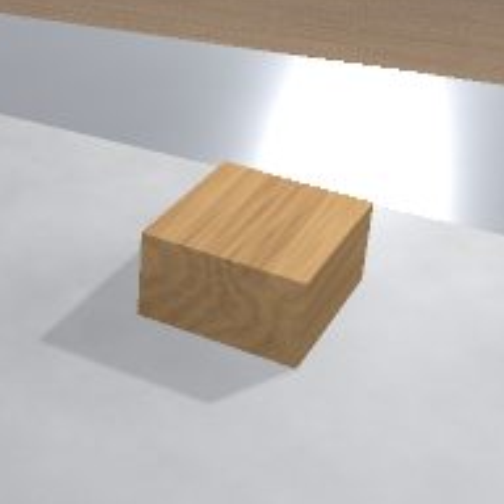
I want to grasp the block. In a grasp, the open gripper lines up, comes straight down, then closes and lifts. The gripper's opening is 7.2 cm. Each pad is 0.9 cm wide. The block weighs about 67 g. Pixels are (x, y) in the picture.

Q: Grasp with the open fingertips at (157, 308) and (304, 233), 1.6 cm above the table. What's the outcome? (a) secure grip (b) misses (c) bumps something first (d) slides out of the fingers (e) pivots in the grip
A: c
